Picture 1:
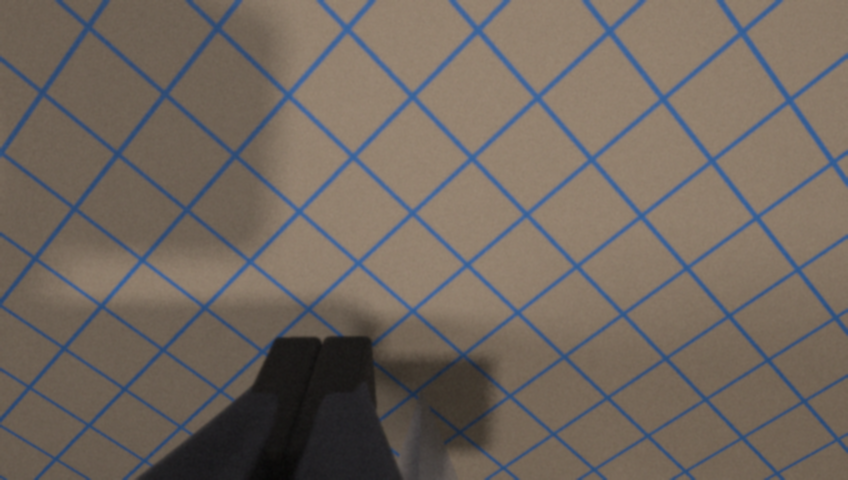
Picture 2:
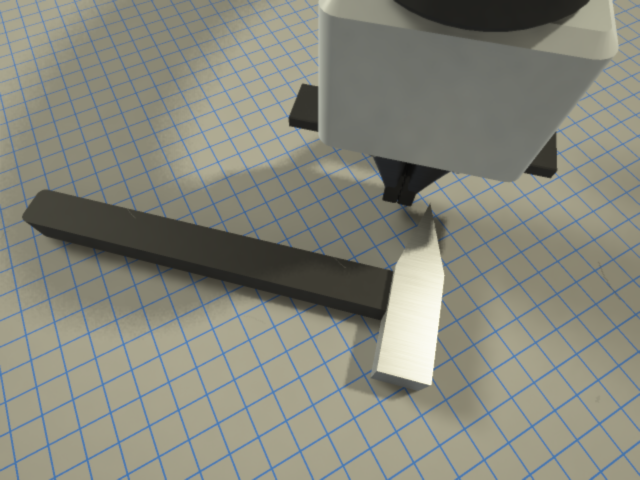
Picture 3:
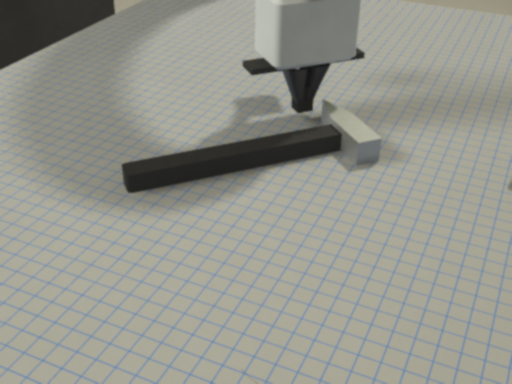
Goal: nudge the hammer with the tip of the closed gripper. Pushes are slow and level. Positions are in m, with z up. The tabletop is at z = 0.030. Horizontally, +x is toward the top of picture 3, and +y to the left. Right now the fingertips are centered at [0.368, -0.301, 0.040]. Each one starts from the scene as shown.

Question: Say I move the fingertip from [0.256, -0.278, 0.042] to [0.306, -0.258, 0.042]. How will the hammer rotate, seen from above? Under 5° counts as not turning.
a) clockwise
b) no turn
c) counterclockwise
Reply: a

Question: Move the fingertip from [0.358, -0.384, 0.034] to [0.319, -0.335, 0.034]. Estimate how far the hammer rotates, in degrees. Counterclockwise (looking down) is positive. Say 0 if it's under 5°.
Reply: 0

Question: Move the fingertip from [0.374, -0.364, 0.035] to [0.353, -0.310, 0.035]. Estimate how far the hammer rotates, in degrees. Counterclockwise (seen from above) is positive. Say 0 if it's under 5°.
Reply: 26

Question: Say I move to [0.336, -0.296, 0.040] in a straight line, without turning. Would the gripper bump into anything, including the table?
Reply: No.

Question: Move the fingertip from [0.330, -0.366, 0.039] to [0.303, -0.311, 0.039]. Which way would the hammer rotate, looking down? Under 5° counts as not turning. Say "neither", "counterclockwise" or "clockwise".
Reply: neither

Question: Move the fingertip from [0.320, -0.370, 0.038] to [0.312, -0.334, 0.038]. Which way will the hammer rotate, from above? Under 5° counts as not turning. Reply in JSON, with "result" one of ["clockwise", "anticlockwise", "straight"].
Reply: {"result": "straight"}
